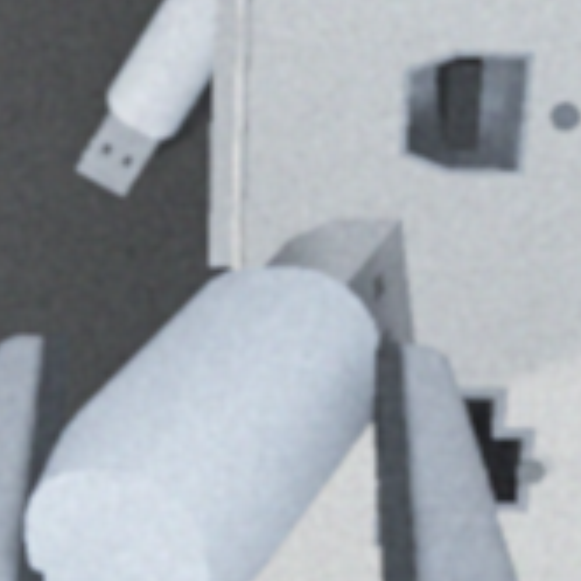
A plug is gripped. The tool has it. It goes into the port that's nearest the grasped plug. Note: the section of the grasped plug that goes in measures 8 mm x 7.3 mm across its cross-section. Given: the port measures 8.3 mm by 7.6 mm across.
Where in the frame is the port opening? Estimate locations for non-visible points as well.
[465, 113]
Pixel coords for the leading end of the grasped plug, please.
[352, 279]
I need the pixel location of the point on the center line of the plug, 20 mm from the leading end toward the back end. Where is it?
[239, 411]
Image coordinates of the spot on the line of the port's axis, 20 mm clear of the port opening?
[489, 259]
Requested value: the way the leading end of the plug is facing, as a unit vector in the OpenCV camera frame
[0.37, -0.36, 0.86]
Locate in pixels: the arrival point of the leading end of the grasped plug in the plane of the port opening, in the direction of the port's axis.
[344, 152]
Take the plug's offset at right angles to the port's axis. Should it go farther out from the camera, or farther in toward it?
Farther in toward the camera, 1.8 mm.
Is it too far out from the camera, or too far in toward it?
Too far out from the camera, 1.8 mm.
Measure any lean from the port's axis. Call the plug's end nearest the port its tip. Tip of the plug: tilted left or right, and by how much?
Right by 19°
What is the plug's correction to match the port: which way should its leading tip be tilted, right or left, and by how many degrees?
Left, 19 degrees
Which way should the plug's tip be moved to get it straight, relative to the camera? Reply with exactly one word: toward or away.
toward
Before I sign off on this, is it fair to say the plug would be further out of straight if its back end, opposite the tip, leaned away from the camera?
No
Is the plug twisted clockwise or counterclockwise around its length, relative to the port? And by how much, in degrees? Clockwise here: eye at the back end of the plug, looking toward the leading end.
counterclockwise, 10 degrees
